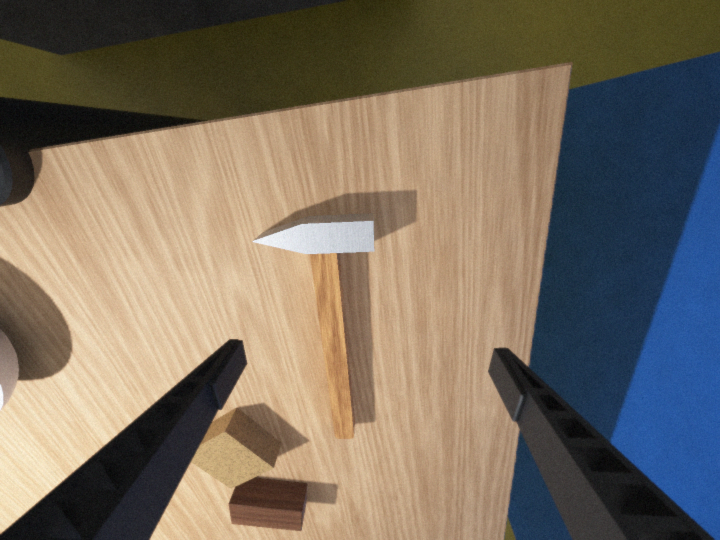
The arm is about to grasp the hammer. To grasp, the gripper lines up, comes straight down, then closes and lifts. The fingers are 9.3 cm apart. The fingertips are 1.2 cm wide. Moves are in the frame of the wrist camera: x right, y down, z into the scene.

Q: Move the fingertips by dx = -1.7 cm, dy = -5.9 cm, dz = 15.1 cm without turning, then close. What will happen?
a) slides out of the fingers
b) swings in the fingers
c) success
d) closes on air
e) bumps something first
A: e

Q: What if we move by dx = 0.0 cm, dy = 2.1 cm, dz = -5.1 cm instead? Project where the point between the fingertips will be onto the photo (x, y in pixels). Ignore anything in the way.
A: (372, 534)

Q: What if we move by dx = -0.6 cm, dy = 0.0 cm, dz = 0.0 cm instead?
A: (350, 355)
